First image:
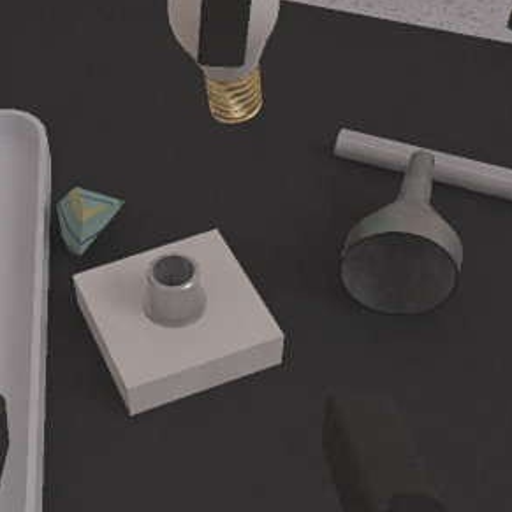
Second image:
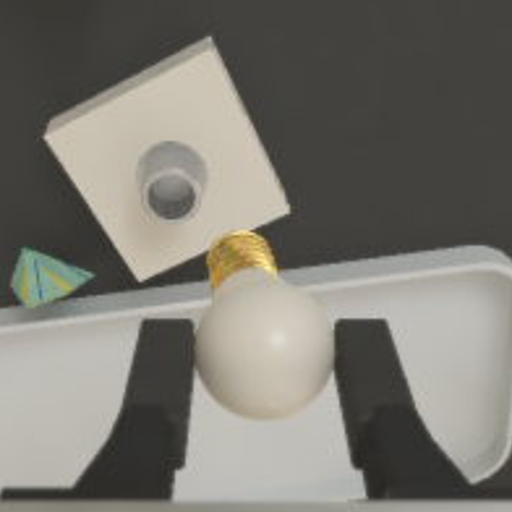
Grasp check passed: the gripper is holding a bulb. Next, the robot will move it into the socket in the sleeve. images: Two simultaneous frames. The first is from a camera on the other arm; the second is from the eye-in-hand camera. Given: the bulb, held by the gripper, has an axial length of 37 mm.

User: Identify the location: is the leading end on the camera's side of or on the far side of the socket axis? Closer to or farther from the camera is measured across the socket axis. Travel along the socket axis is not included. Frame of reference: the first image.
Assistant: Camera's side

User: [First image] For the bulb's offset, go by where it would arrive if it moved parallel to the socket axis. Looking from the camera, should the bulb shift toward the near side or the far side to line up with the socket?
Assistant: Far side

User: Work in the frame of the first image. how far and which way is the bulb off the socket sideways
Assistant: 16.8 mm right

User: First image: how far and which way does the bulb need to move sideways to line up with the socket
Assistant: 16.8 mm left

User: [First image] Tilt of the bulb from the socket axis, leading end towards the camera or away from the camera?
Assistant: Away

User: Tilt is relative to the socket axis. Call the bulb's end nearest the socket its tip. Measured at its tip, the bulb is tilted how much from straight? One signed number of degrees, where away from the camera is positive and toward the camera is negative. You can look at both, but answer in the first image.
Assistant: +5°
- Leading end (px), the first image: (235, 106)
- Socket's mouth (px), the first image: (173, 270)
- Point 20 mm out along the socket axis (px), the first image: (170, 219)
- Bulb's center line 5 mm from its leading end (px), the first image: (233, 88)
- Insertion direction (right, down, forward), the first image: [0.07, 0.54, 0.84]
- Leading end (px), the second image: (238, 256)
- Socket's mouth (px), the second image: (171, 197)
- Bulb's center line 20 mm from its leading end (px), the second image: (257, 326)
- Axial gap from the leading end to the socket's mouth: 66.6 mm
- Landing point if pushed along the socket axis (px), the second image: (222, 131)
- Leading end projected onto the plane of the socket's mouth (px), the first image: (230, 306)
